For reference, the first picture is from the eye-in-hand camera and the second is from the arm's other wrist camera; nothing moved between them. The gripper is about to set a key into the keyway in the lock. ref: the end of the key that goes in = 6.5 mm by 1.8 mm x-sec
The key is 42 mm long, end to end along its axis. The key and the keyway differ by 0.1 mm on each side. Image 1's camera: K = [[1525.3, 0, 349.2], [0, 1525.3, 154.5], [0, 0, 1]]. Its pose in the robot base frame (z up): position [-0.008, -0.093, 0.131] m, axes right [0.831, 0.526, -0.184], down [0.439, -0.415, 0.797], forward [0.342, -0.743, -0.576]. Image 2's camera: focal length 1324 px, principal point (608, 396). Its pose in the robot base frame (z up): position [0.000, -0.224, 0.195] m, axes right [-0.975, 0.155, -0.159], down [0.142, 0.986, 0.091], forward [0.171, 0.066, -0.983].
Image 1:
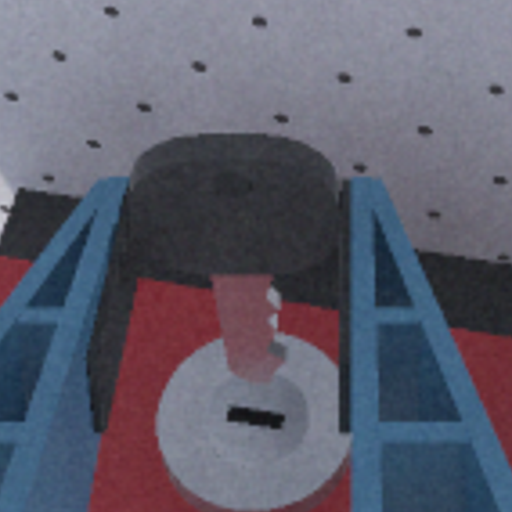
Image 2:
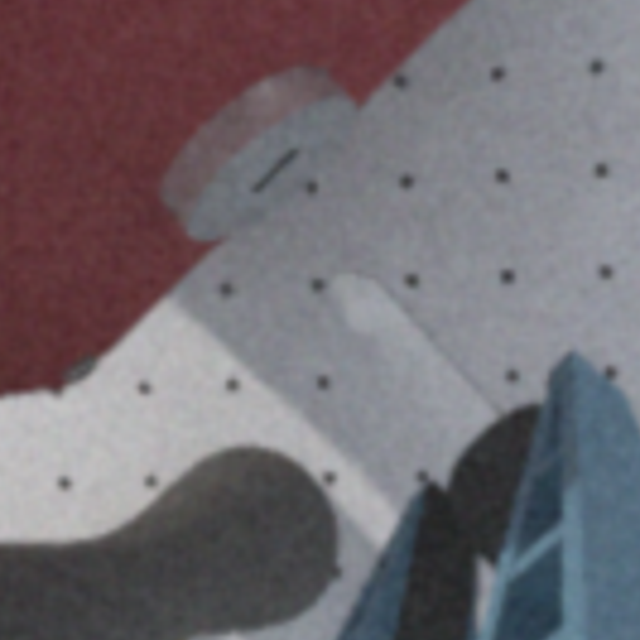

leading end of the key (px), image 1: (261, 376)
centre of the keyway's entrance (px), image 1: (255, 417)
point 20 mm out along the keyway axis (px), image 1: (245, 333)
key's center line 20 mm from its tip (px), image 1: (246, 280)
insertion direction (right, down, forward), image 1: [0.00, 0.59, 0.81]
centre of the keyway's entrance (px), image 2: (275, 170)
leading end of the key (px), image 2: (340, 277)
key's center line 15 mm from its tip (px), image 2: (432, 379)
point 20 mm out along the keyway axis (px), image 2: (392, 306)
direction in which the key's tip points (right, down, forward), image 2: [-0.67, -0.74, 0.04]
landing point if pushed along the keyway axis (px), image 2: (256, 181)
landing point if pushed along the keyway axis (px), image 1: (268, 433)

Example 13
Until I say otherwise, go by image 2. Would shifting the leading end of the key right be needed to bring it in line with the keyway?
yes

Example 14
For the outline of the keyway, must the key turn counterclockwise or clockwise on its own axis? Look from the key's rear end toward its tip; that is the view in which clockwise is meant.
clockwise

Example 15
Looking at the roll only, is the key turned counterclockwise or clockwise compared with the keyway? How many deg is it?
11 degrees counterclockwise

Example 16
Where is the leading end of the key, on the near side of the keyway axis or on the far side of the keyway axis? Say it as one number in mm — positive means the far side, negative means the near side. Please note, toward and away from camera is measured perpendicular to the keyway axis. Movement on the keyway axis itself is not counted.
-1.2

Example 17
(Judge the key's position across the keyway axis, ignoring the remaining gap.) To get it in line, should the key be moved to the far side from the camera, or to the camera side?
To the far side from the camera, 1.2 mm.

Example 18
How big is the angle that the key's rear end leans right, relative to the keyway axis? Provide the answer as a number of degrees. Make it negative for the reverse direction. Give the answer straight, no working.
+1

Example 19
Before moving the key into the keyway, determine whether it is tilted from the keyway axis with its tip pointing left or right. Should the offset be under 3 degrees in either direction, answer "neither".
neither

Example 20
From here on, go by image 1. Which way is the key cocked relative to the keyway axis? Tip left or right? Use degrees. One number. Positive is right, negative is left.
+1
